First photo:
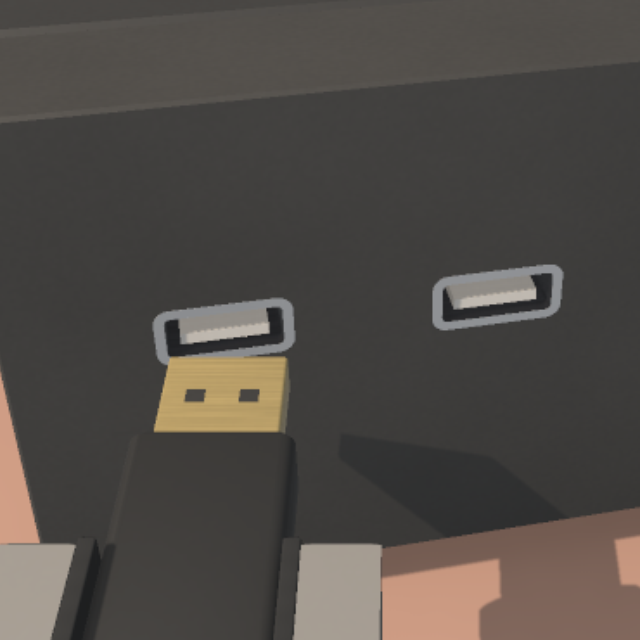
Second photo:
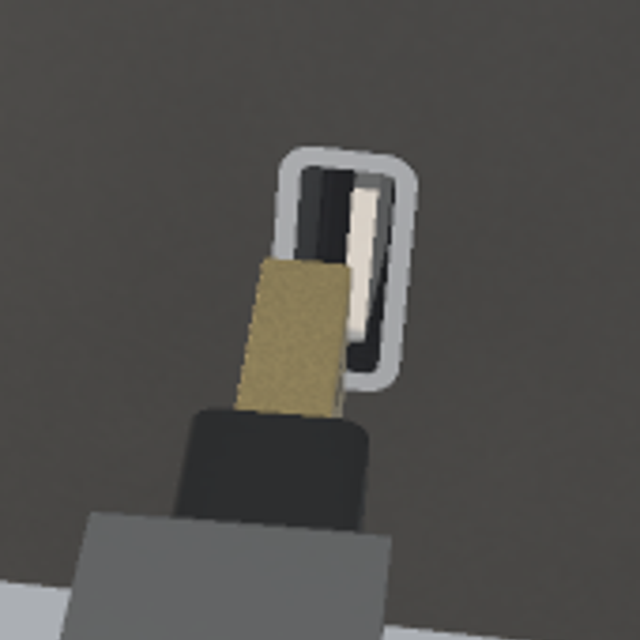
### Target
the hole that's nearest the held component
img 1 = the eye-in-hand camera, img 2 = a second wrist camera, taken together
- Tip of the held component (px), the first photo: (230, 372)
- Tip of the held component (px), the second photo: (303, 344)
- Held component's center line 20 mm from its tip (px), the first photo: (205, 528)
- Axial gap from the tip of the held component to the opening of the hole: 7.7 mm
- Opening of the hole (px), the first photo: (225, 332)

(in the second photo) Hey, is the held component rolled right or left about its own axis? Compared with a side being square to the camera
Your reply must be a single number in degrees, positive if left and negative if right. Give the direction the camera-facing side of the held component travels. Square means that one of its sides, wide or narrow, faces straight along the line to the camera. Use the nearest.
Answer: 4
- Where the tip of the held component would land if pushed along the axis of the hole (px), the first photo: (224, 325)

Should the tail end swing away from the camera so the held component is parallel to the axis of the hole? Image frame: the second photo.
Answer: No

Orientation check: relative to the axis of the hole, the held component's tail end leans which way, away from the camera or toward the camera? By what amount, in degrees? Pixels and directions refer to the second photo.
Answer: 11 degrees away
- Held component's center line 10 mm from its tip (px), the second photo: (280, 488)
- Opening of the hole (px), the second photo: (340, 271)
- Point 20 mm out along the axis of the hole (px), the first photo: (242, 463)
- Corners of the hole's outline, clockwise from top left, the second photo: (301, 163), (397, 175), (378, 374), (285, 363)
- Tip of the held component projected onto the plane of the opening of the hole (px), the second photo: (324, 269)

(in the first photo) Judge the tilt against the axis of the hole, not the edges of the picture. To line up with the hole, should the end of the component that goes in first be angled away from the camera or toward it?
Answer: away
